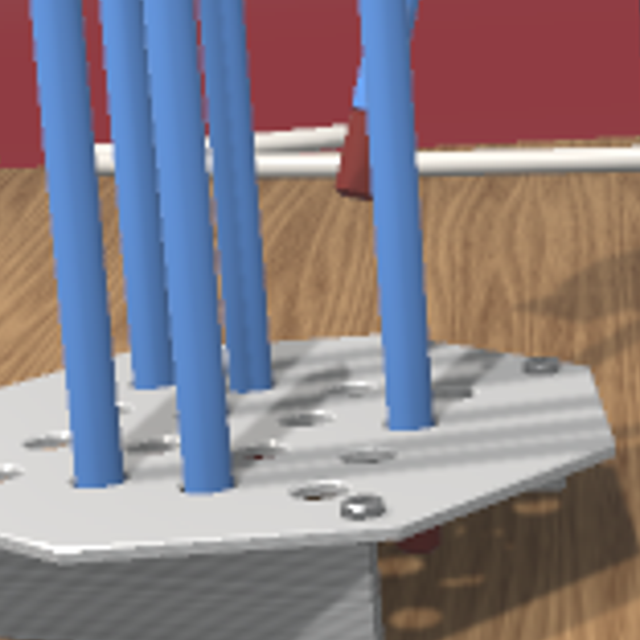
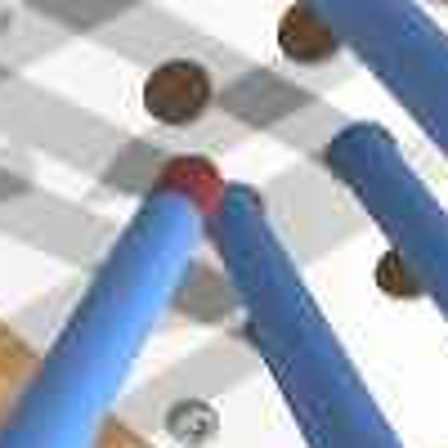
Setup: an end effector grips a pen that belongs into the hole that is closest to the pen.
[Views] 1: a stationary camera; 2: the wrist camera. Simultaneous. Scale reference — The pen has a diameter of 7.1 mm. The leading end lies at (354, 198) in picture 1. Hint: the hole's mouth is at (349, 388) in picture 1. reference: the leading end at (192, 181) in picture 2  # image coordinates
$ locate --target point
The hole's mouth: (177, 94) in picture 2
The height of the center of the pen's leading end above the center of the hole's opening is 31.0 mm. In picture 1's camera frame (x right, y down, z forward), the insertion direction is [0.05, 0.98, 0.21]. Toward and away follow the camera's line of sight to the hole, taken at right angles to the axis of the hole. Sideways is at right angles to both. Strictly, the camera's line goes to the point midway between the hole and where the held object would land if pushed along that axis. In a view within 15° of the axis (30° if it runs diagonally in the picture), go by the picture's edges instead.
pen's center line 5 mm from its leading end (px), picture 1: (361, 168)
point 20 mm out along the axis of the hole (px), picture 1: (341, 269)
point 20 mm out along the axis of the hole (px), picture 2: (208, 148)
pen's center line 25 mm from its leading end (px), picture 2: (146, 262)
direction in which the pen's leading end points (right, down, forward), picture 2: [0.35, -0.39, 0.85]
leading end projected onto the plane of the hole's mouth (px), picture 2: (145, 95)
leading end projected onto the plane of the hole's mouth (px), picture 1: (367, 383)
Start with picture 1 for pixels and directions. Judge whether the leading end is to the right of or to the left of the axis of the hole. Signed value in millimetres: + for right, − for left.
3
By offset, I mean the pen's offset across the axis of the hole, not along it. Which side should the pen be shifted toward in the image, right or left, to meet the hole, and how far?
Left, 3 mm
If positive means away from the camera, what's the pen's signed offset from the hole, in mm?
+3 mm
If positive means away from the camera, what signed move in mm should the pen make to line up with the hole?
-3 mm
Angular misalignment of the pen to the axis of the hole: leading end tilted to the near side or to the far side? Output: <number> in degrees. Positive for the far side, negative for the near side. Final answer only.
-14
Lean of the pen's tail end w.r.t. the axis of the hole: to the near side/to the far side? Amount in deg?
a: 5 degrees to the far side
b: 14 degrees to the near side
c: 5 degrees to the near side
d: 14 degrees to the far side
d
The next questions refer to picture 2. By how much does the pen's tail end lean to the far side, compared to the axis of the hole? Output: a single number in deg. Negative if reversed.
-12
